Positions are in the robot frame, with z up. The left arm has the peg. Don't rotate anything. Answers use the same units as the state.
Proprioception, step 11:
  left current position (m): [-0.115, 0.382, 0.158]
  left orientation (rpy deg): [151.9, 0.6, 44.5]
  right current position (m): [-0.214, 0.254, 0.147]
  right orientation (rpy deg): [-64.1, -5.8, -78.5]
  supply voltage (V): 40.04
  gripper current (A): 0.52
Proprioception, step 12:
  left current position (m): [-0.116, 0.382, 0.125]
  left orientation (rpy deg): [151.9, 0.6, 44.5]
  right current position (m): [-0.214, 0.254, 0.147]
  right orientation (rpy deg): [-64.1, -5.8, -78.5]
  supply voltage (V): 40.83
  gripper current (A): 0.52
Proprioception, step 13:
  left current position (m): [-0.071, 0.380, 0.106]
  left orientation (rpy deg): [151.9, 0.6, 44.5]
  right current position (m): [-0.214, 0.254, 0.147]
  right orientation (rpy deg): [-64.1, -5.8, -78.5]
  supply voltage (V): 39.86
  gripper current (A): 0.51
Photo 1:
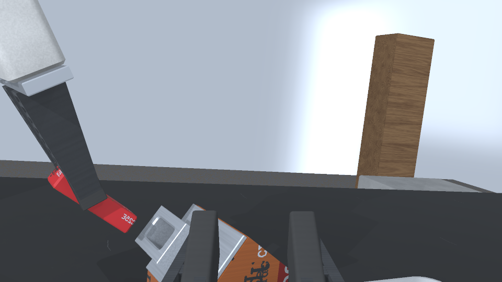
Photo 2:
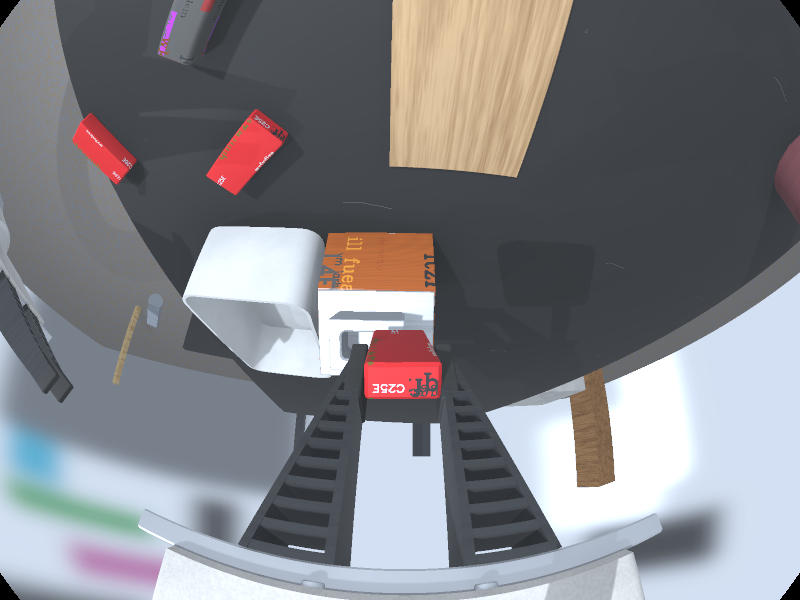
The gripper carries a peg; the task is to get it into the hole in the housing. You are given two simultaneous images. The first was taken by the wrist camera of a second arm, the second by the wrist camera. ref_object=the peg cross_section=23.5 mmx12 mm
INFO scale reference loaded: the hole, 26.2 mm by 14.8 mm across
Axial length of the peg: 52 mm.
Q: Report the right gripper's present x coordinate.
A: -0.214
